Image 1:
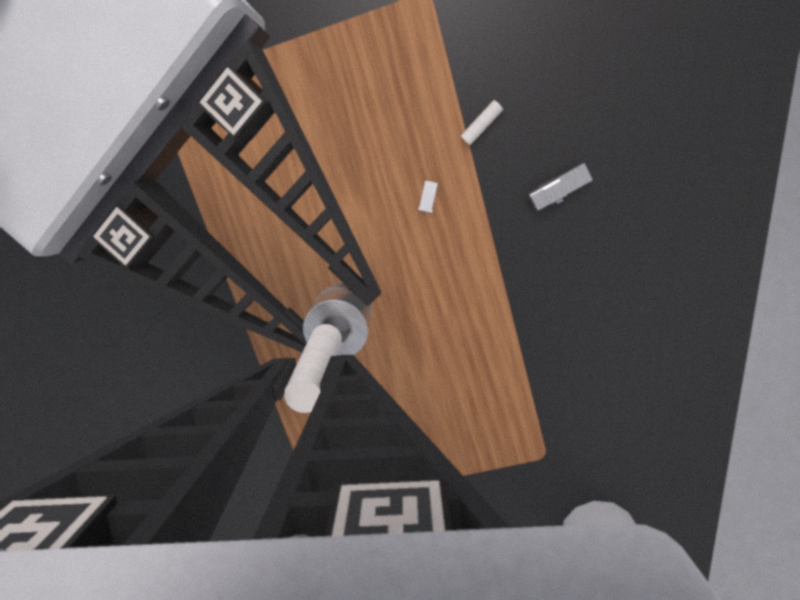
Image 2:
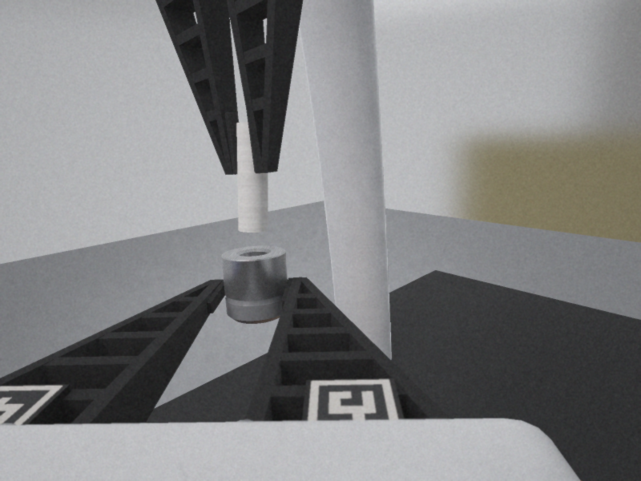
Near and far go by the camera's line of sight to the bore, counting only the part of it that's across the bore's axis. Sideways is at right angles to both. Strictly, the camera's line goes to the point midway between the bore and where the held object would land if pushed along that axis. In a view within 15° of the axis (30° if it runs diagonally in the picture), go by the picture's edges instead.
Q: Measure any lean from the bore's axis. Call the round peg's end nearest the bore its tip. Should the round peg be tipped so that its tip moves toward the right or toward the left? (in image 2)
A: Its tip should move toward the right.
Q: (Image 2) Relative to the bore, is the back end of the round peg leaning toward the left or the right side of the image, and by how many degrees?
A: Toward the right side, 3.7 degrees
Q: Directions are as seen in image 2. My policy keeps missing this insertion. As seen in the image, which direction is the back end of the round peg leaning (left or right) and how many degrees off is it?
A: Right, 3.7 degrees
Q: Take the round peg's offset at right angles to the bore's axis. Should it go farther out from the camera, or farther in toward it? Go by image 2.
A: Farther out from the camera, 1.8 mm.
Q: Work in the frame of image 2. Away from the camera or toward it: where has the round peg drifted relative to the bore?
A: Toward it
